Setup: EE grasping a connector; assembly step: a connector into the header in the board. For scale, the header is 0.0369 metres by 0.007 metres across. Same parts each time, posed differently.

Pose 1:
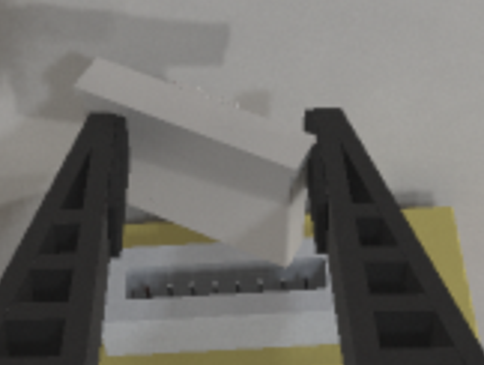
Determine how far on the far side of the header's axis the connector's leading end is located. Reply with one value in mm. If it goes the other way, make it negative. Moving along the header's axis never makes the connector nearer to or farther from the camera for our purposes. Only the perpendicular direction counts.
-1.6
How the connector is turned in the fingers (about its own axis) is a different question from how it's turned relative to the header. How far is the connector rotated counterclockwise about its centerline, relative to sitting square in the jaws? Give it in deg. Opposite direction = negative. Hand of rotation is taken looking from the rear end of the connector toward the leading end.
-28
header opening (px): (225, 278)
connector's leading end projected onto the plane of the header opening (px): (206, 288)

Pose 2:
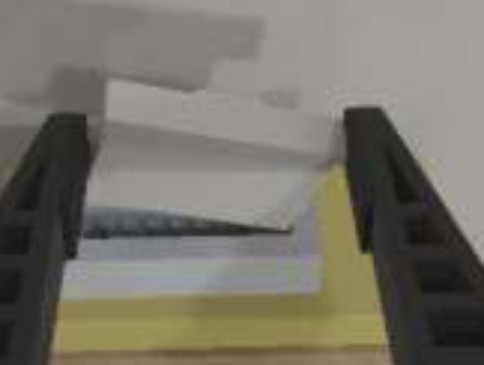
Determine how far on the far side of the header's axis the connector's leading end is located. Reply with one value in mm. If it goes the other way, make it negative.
0.1
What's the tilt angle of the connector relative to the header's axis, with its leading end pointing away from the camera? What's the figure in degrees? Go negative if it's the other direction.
10
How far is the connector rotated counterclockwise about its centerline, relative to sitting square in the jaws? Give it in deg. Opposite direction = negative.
-1
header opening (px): (186, 220)
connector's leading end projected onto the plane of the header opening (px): (186, 219)

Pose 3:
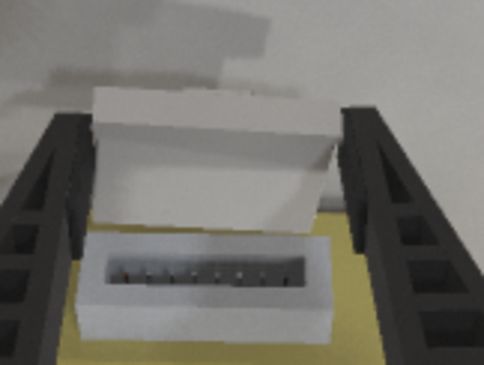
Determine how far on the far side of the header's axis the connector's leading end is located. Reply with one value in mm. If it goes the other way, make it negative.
-2.5
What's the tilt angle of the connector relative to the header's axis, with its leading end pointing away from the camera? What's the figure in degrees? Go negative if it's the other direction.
1
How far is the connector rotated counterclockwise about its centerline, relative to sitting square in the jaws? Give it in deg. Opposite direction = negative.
0
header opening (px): (205, 269)
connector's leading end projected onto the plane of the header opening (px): (204, 281)
